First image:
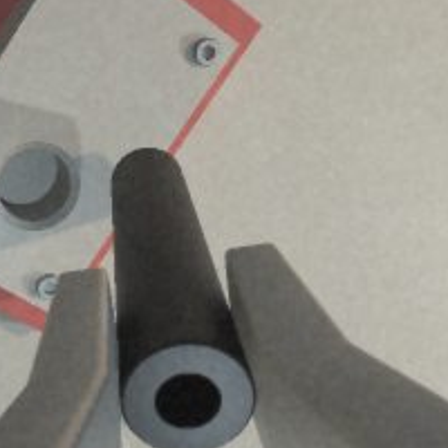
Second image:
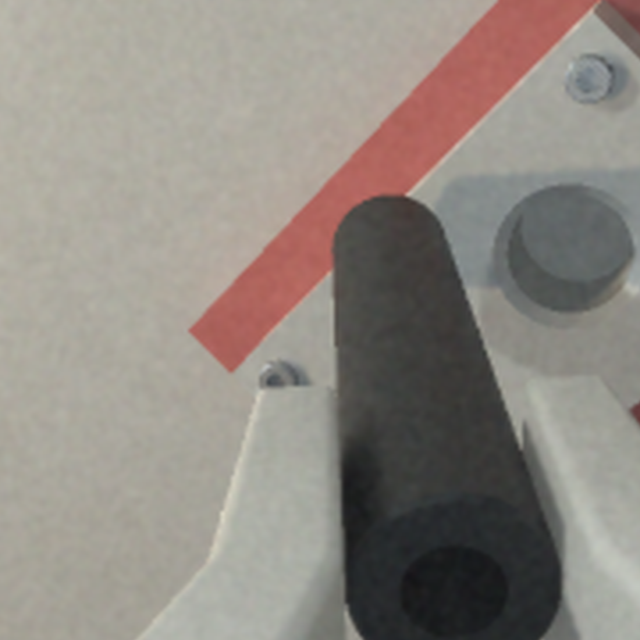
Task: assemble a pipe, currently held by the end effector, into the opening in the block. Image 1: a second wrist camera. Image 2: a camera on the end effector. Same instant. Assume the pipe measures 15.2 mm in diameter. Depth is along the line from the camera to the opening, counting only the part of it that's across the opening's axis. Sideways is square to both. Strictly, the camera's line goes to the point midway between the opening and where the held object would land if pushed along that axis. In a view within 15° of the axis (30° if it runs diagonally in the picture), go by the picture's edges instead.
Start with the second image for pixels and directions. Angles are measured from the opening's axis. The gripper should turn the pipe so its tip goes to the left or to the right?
So the tip goes to the right.
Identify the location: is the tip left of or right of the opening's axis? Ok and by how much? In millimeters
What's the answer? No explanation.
left, 21.0 mm
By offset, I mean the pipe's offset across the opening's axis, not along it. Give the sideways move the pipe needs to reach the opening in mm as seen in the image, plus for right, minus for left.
+21.0 mm
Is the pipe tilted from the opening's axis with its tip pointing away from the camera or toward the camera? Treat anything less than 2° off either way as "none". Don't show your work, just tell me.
away
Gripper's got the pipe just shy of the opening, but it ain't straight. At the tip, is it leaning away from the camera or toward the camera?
Away
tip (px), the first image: (147, 182)
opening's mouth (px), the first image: (35, 187)
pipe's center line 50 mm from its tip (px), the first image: (165, 280)
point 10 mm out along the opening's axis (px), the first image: (45, 199)
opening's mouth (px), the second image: (568, 258)
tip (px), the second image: (389, 251)
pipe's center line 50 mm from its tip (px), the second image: (417, 403)
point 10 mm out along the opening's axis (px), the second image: (560, 281)
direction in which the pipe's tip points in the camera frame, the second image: [0.07, -0.40, 0.92]
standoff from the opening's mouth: 7.6 mm
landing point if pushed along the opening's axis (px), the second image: (401, 235)
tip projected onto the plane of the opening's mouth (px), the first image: (135, 174)
